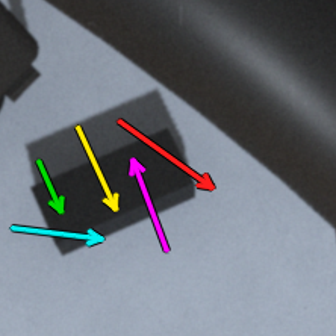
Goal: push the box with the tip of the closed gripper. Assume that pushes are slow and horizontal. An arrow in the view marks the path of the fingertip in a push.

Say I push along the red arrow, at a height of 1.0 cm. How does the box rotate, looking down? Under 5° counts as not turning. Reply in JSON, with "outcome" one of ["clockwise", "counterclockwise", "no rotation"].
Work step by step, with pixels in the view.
The push goes from (119, 121) to (211, 187).
In the view, it goes mostly right.
The center of mass is at (114, 192).
The push's line passes above the center of mass.
Pushing right, above the center of mass, turns it clockwise.
Answer: {"outcome": "clockwise"}
